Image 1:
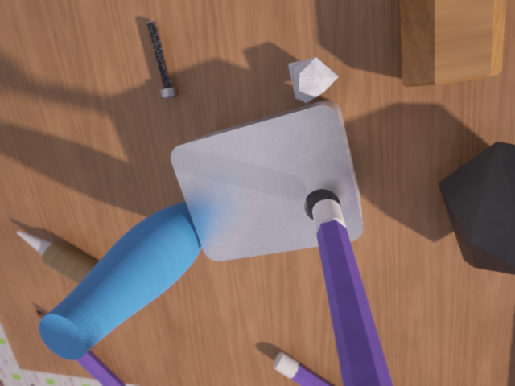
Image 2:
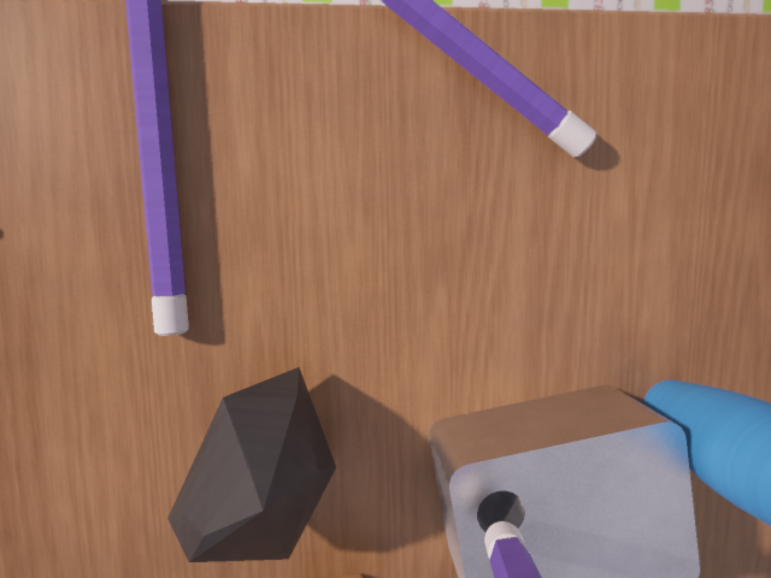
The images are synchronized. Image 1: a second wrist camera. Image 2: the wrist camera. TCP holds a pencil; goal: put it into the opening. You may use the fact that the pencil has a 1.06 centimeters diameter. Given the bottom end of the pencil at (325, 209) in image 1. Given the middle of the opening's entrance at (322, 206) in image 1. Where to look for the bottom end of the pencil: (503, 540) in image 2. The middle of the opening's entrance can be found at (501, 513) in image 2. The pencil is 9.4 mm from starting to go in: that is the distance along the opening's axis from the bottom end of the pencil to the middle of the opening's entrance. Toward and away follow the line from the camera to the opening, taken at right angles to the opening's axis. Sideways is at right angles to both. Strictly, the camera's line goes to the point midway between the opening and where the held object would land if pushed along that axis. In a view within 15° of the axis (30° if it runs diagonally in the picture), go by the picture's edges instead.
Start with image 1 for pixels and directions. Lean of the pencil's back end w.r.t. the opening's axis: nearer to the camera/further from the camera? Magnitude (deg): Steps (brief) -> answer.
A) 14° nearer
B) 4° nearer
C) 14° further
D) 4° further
Leading end at (325, 209)
50 mm back along its center line: (352, 323)
If it were straight, that would be at (313, 281)
The difference has a component of 38.3 px further from the camera
At about 3.28 px/mm, that's 38.3 / 3.28 = 11.7 mm
Its back end leans asin(11.7 / 50) = 14° that way, so its leading end points nearer to the camera
Answer: C
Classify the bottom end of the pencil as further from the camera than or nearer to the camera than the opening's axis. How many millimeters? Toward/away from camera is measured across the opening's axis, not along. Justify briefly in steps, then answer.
Image 1: leading end at (325, 209), opening at (322, 206)
Image 2: leading end at (503, 540), opening at (501, 513)
Let g be the gap along the axis, d the offset away from image 1's camera, and s the offset to the right in image 1
s ≈ 1.7 mm
In image 1 it looks 0.8 mm out along the axis: 0.36 g + 0.93 d - 0.02 s = 0.8
In image 2 it looks 6.1 mm out along the axis: 0.58 g - 0.61 d - 0.54 s = 6.1
Solving: g = 9.3 mm, d = -2.7 mm
Answer: Nearer, 2.7 mm
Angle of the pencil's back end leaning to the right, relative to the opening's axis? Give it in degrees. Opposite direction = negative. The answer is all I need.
14
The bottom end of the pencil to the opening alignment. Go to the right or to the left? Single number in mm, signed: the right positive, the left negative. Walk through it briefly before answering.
Leading end at (325, 209), opening at (322, 206)
Gap along the axis ≈ 9.4 mm
Pushed straight in, it lands at (327, 200)
Its miss has a component of 4.1 px to the right
Scale that way ≈ 2.47 px/mm
Offset = 4.1 / 2.47 = 1.7 mm
Answer: -1.7
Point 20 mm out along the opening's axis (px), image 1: (317, 225)
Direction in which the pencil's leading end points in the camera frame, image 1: [0.03, -0.56, 0.83]
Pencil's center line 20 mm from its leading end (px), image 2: (513, 566)
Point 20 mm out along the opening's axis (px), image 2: (524, 556)
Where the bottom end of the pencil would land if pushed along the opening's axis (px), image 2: (493, 521)
